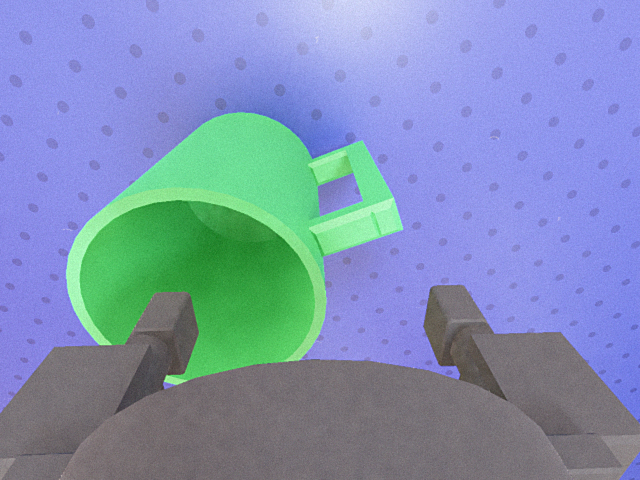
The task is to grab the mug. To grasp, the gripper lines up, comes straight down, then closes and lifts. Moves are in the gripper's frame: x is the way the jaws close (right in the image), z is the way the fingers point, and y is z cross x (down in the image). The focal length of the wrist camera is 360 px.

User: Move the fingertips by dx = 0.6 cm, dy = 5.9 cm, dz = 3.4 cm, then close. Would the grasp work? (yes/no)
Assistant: no
